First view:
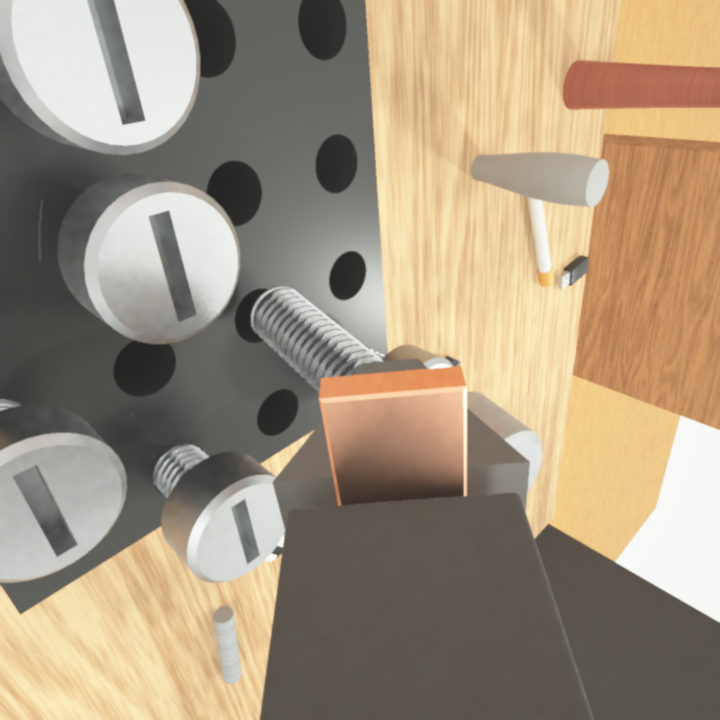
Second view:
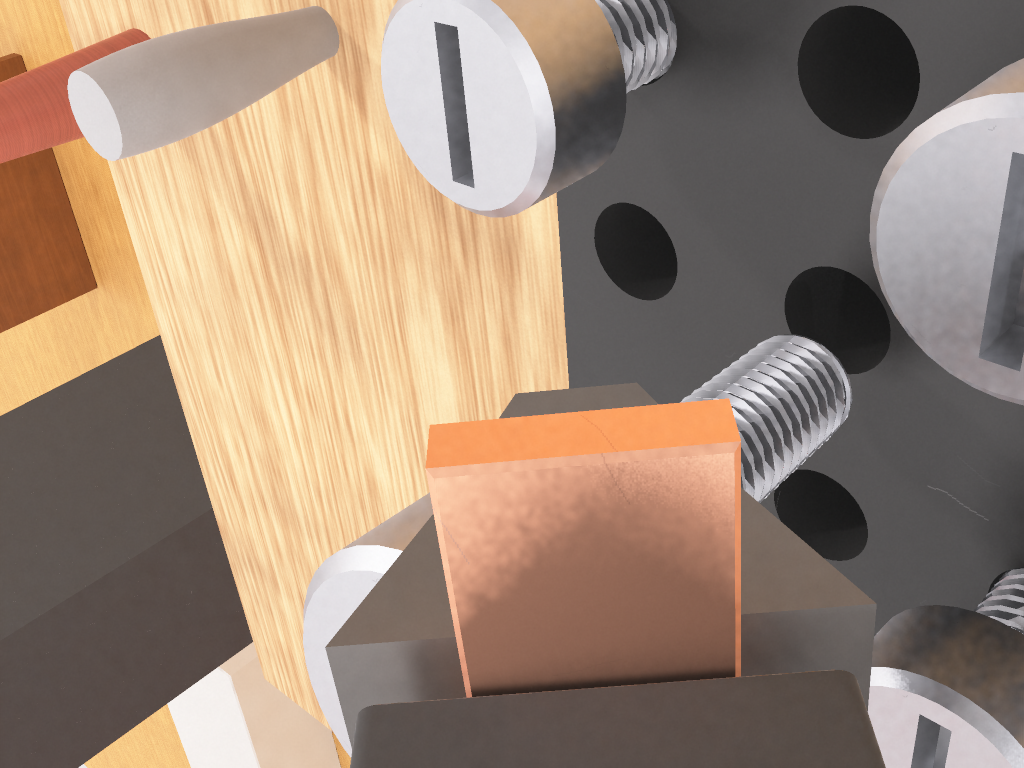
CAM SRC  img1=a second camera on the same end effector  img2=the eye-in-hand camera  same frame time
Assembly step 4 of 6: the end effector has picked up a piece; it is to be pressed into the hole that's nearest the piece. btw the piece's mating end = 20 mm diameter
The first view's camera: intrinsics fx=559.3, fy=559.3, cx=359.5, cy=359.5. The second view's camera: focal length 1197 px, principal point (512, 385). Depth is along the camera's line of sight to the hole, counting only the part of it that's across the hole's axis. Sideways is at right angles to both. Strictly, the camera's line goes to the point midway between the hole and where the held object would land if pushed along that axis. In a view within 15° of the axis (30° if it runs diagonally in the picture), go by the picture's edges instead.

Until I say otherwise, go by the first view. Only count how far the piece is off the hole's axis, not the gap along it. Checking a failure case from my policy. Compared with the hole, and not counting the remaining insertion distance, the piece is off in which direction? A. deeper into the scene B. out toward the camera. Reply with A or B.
B
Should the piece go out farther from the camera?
Yes
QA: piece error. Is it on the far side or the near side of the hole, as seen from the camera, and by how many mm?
Near side, 5 mm
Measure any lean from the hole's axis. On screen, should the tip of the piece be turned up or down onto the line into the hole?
down
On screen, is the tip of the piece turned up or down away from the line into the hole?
up
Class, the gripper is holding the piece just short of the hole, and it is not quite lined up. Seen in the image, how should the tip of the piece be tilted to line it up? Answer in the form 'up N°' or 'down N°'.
down 11°
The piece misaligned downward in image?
No
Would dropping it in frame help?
Yes
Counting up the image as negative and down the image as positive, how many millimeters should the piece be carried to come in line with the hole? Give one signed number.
+4 mm
